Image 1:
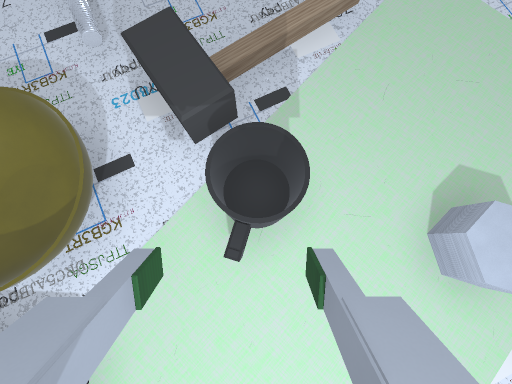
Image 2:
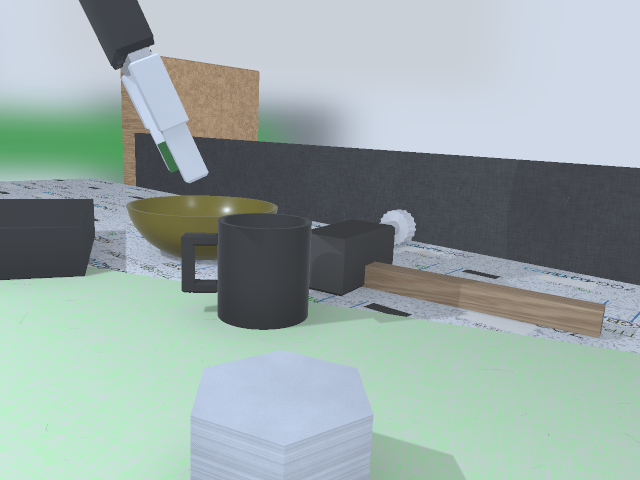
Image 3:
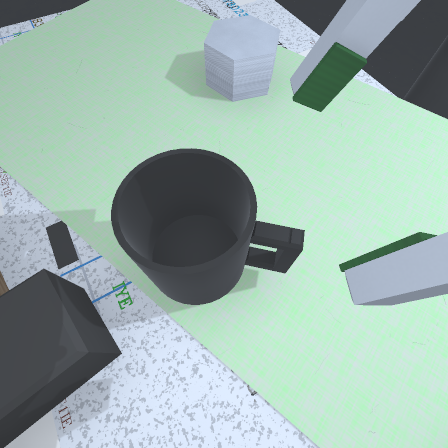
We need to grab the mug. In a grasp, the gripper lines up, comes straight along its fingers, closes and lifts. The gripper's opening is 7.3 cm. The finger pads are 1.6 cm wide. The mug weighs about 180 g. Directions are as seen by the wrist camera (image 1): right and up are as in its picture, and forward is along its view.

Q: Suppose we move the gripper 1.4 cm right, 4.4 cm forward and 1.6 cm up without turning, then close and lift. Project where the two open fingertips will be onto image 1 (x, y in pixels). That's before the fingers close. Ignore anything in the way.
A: (207, 220) and (313, 220)

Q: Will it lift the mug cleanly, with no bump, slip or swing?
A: No.

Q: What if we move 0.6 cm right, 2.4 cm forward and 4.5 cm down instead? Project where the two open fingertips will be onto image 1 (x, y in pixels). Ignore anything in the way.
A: (187, 324) and (307, 324)

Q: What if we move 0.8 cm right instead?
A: (179, 261) and (322, 261)

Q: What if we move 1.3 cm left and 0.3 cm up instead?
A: (137, 255) and (281, 255)

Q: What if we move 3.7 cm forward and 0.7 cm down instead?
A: (184, 255) and (294, 255)

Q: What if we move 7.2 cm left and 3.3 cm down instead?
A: (19, 327) and (164, 326)

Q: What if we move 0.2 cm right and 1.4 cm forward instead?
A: (175, 254) and (304, 254)

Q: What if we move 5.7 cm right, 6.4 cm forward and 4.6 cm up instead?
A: (267, 177) and (361, 177)

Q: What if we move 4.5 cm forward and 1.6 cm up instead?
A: (187, 219) and (292, 219)
